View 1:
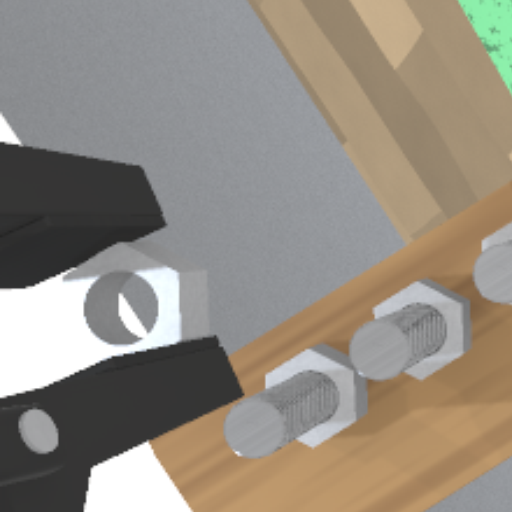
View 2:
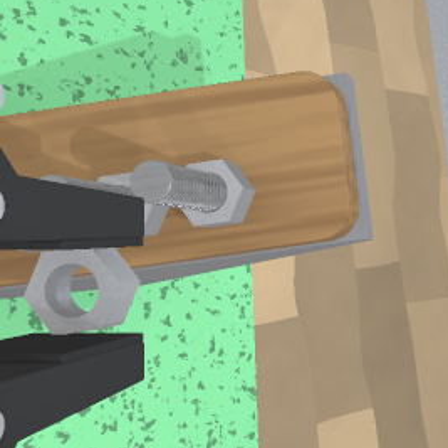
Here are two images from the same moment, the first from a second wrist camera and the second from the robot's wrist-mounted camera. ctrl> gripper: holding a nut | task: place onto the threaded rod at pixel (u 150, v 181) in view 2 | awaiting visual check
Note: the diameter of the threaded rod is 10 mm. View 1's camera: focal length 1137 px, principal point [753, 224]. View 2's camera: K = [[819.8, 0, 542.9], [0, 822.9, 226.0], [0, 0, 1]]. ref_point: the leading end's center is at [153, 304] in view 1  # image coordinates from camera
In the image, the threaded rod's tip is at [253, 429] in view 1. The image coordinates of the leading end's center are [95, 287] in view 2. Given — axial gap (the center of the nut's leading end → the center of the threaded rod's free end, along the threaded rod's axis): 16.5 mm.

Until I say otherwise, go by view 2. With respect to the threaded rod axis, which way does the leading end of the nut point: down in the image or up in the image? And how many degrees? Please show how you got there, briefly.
Leading end at [95, 287]
10 mm back along its center line: [66, 291]
If it were straight, that would be at [64, 288]
The difference has a component of 2.3 px down in the image
At about 5.35 px/mm, that's 2.3 / 5.35 = 0.4 mm
Its rear end leans asin(0.4 / 10) = 2° that way, so its leading end points up in the image
Final answer: 2° up
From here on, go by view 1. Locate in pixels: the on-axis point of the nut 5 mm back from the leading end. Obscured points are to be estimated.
[135, 306]
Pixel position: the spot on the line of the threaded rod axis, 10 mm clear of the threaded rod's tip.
[228, 442]
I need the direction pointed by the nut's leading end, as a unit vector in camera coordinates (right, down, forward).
[0.00, 0.00, 1.00]
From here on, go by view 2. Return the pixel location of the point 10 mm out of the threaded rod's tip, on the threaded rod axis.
[124, 176]
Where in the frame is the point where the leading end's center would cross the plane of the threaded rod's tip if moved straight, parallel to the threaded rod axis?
[140, 285]
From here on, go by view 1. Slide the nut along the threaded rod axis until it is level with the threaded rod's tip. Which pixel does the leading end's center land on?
[201, 294]
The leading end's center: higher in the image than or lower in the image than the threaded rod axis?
Higher
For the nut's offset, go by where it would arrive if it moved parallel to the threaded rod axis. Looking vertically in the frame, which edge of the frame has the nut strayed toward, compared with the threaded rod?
The top edge
